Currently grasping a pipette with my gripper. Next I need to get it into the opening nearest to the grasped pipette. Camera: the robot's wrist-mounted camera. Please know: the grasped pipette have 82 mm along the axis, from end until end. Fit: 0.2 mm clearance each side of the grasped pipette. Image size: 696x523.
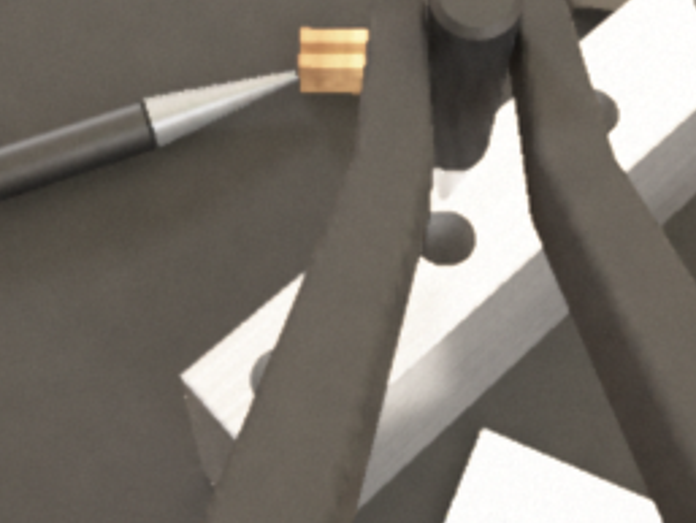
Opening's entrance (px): [445, 238]
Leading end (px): [443, 195]
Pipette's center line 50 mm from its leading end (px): [460, 89]
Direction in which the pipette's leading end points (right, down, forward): [0.02, 0.44, 0.90]
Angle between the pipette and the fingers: 58.4°
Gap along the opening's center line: 14.6 mm
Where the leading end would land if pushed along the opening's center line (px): [441, 241]

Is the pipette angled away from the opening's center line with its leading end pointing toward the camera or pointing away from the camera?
Away

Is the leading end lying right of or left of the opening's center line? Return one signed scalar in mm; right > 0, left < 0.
-0.5

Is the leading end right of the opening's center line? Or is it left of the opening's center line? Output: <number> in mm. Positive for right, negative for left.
-0.5

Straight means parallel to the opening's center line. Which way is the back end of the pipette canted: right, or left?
It's canted right.

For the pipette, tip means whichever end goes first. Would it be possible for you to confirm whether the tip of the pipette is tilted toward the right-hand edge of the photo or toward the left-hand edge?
It is tilted toward the left-hand edge.
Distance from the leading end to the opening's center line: 0.8 mm
